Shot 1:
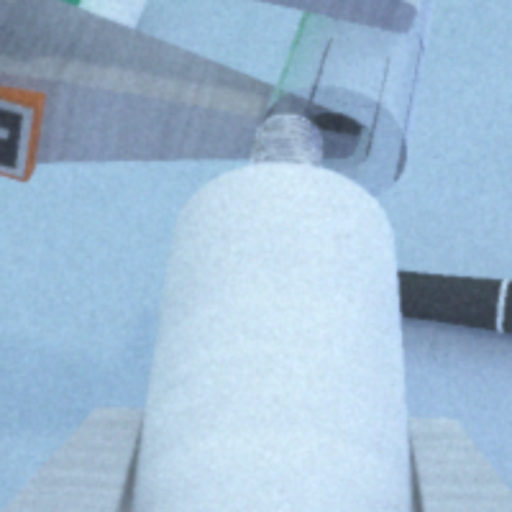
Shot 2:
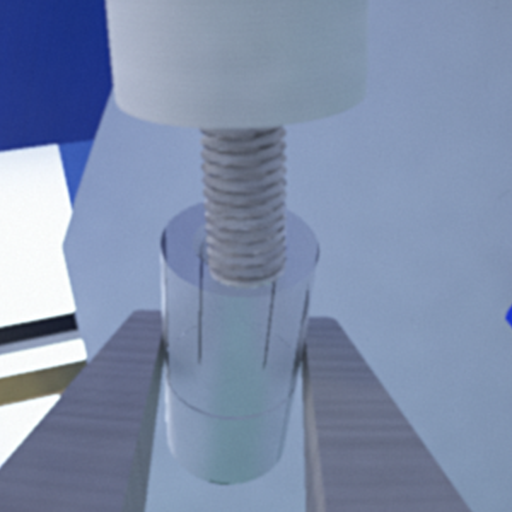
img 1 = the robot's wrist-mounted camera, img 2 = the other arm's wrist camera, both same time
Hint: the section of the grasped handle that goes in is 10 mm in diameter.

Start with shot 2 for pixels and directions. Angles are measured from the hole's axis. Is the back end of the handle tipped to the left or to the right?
left
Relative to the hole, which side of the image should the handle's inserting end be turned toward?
Left
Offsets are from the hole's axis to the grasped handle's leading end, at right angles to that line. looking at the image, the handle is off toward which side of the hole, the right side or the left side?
the right side
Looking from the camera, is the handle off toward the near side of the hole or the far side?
Near side
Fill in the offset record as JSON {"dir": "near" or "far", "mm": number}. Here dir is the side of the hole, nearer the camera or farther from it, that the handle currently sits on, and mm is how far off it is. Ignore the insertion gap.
{"dir": "near", "mm": 6.3}
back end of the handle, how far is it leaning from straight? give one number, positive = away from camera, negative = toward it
+9°
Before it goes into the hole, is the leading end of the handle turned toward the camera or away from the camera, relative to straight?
toward
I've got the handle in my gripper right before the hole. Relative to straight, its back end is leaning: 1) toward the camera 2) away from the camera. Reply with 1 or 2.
2
